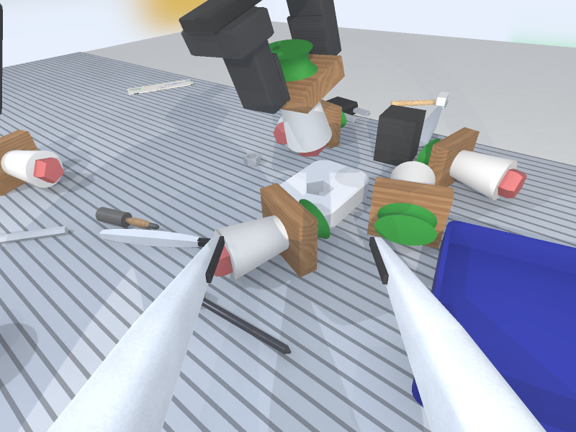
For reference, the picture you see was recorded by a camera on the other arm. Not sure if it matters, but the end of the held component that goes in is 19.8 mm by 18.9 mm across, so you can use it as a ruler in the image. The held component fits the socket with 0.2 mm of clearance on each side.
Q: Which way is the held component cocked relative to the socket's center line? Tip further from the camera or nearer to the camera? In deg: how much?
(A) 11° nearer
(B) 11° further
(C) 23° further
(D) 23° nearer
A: B
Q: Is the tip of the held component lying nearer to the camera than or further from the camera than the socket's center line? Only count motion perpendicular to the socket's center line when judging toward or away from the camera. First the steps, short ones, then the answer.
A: Tip at (312, 149), socket at (319, 188)
Gap along the axis ≈ 27.8 mm
Pushed straight in, it lands at (312, 185)
Its miss has a component of 2.8 px further from the camera
Scale that way ≈ 0.77 px/mm
Offset = 2.8 / 0.77 = 3.6 mm
Final answer: further
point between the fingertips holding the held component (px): (294, 78)
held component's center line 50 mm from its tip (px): (292, 78)
